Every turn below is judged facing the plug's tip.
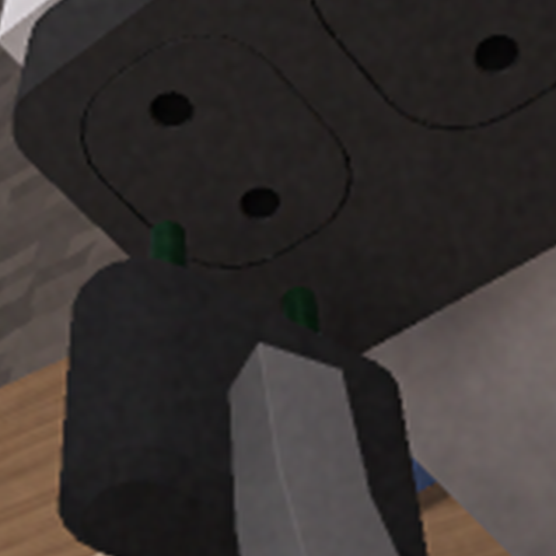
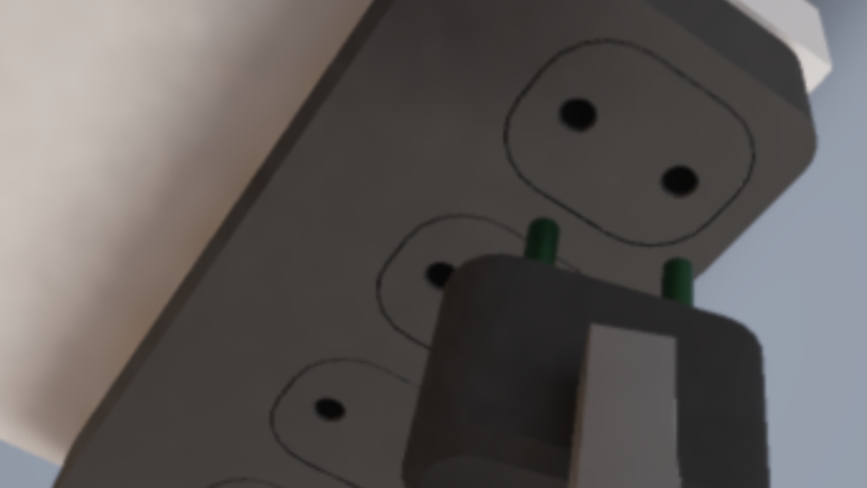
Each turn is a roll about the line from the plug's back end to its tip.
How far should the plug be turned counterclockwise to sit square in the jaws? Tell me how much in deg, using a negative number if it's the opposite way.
-8
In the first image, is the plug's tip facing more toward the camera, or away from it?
away
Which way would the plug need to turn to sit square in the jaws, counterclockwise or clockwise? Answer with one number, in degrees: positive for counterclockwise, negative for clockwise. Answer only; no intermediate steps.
-8
